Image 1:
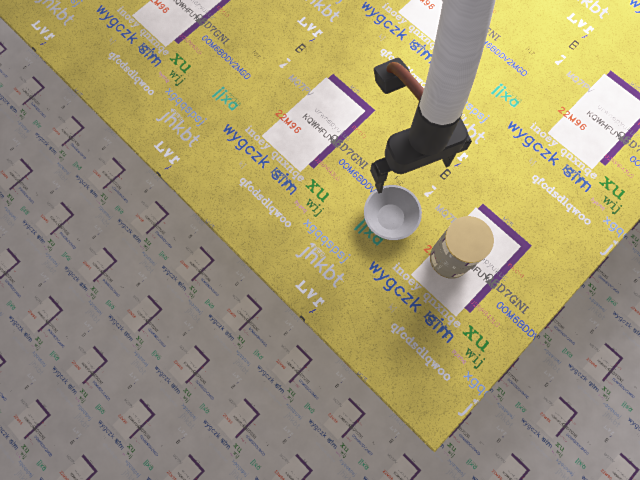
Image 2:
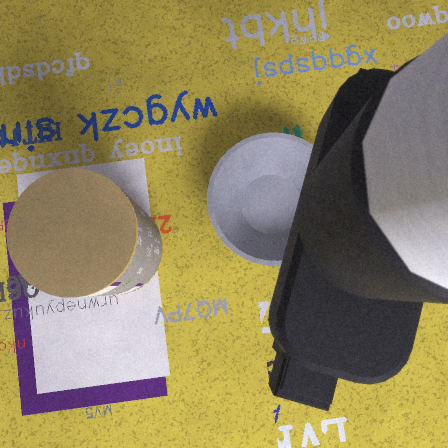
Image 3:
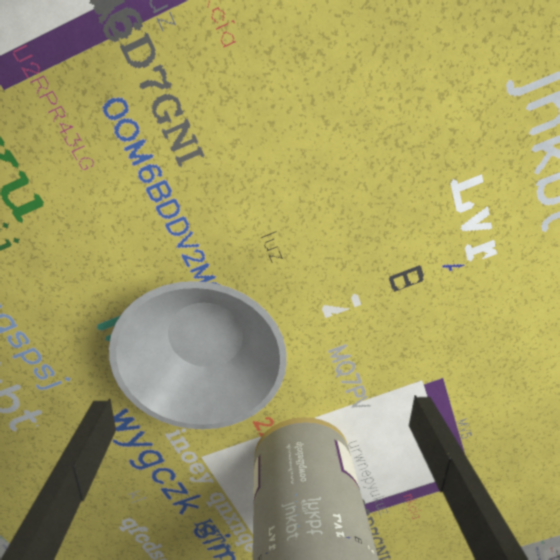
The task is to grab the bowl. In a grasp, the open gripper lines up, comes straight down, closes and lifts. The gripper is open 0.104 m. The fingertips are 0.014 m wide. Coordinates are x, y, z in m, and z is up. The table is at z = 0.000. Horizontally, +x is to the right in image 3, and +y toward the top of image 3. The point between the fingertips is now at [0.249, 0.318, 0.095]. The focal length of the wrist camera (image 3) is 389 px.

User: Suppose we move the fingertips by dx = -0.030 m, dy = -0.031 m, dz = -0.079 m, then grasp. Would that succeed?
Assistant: Yes
